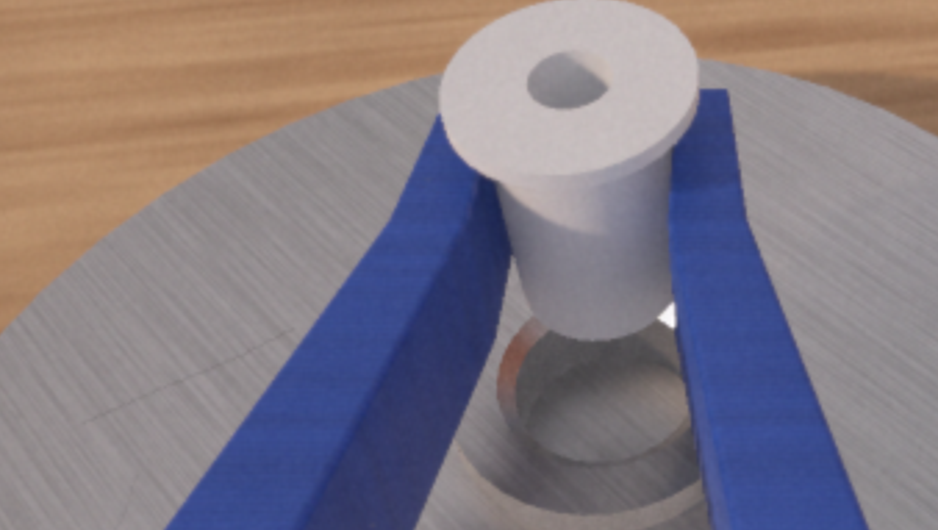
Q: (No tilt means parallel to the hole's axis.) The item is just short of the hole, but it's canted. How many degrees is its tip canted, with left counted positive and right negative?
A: -2°
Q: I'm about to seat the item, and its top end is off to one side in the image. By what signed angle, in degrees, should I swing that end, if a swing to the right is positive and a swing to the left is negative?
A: 2°
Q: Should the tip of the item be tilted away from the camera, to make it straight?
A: No
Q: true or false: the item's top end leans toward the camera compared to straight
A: true
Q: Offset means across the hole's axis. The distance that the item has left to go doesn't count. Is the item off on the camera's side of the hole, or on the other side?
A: the other side
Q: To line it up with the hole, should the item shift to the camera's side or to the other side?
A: the camera's side
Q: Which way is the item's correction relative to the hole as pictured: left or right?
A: Left
